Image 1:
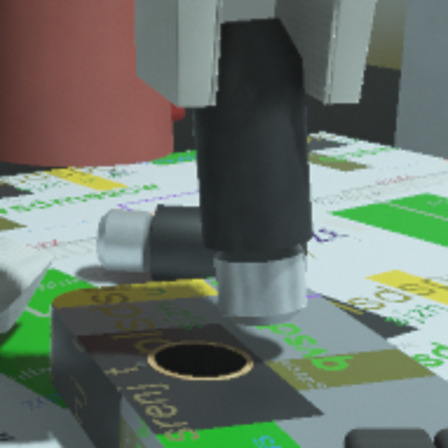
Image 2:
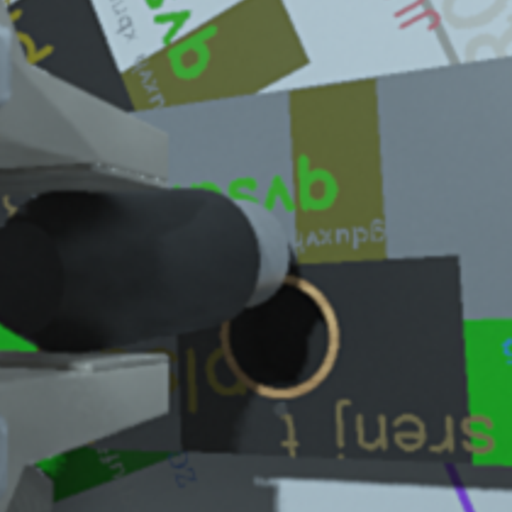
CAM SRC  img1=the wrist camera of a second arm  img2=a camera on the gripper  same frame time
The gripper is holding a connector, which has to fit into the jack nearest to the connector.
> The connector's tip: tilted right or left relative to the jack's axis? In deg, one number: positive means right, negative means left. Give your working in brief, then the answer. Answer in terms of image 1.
Tip at [263, 317]
50 mm back along its center line: [243, 29]
If it were straight, that would be at [281, 30]
The difference has a component of 37.9 px left
At about 6.05 px/mm, that's 37.9 / 6.05 = 6.3 mm
Its back end leans asin(6.3 / 50) = 7° that way, so its tip points right
Final answer: 7
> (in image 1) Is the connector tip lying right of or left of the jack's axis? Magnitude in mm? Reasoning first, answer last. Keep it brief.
Tip at [263, 317], jack at [200, 360]
Gap along the axis ≈ 6.2 mm
Pushed straight in, it lands at [261, 350]
Its miss has a component of 60.7 px right
Scale that way ≈ 5.73 px/mm
Offset = 60.7 / 5.73 = 10.6 mm
Final answer: 10.6 mm right
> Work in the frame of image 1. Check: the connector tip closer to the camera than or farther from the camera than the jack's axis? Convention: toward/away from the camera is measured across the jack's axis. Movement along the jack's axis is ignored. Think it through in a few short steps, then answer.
Image 1: tip at [263, 317], jack at [200, 360]
Image 2: tip at [247, 252], jack at [277, 335]
Let g be the gap along the axis, d the offset away from image 1's camera, and s the offset to the right in image 1
s ≈ 10.6 mm
In image 1 it looks 8.0 mm out along the axis: 0.93 g + 0.36 d - 0.01 s = 8.0
In image 2 it looks 3.3 mm out along the axis: 0.36 g + 0.84 d - 0.41 s = 3.3
Solving: g = 6.2 mm, d = 6.4 mm
Final answer: farther
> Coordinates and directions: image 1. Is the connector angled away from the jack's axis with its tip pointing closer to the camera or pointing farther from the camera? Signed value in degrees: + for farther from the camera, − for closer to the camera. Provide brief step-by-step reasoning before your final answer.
If it were straight, the connector would be seen about 71° from end-on
It's seen about 74° from end-on
Its back end leans 74 - 71 = 3° farther from the camera, so its tip points closer to the camera
Final answer: -3
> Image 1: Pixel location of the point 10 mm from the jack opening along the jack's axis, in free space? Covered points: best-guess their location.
[202, 305]
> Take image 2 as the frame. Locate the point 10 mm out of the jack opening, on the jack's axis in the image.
[251, 337]
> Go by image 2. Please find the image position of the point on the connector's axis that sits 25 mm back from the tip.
[153, 262]
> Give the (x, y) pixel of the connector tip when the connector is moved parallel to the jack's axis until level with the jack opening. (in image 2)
[263, 254]
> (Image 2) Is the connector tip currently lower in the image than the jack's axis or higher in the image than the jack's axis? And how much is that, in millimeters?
12.2 mm higher
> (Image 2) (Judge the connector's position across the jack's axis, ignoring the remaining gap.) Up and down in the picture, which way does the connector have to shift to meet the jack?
Down
